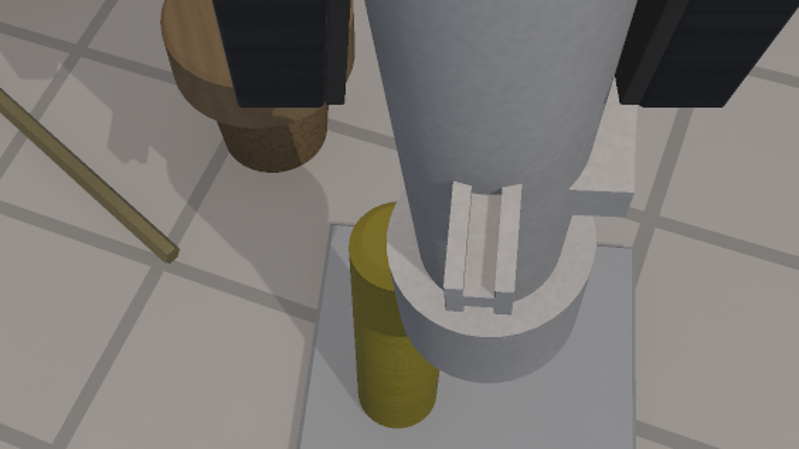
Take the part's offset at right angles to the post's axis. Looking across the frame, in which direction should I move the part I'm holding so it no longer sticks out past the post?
To the left.
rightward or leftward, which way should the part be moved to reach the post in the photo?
leftward
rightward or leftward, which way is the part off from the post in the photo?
rightward
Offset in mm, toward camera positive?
9.7 mm
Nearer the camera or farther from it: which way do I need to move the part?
Farther from it.
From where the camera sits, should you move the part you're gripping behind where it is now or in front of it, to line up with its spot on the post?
Behind
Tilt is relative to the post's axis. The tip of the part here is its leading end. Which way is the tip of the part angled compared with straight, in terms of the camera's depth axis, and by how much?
Away from the camera, 9°
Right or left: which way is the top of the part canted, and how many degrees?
Left, 4 degrees
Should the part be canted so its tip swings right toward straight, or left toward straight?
Left
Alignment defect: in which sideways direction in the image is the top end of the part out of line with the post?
Left
